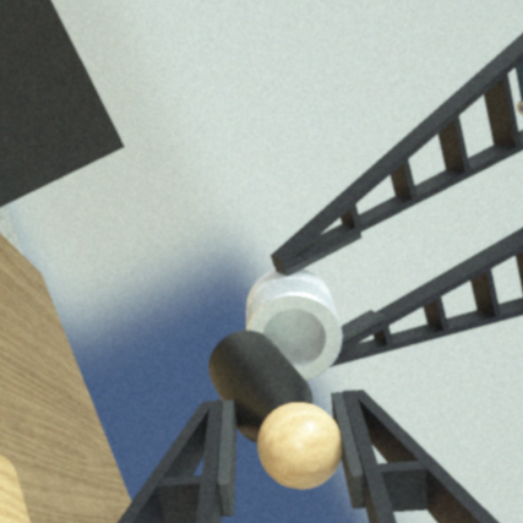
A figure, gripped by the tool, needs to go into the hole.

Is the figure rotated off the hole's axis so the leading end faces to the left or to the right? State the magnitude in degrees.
left, 15°

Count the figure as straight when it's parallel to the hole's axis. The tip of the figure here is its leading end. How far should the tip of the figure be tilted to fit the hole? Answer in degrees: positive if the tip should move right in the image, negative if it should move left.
+15°

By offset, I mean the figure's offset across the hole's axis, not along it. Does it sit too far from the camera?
No.

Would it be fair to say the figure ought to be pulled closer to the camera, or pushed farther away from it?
pushed

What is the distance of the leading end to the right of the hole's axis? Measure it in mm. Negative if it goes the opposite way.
-11.1

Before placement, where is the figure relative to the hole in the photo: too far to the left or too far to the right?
It's too far to the left.
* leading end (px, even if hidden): (243, 363)
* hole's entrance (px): (294, 338)
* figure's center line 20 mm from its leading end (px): (273, 407)
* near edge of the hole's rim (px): (292, 308)
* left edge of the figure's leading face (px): (210, 369)
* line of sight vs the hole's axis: 21°
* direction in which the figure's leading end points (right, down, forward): [-0.18, -0.24, 0.95]
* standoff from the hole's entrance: 37.6 mm
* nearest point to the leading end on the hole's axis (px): (304, 408)
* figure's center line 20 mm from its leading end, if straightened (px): (242, 411)
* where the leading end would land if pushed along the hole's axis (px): (244, 302)
